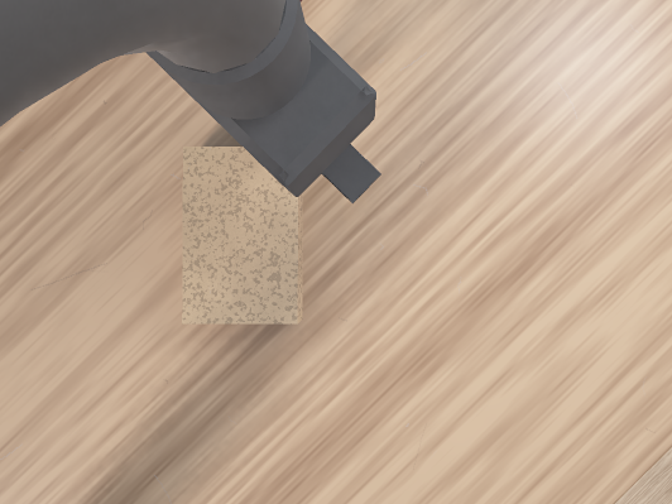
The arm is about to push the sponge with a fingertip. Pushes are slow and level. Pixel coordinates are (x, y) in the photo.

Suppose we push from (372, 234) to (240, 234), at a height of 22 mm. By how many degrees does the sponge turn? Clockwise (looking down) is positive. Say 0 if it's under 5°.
0
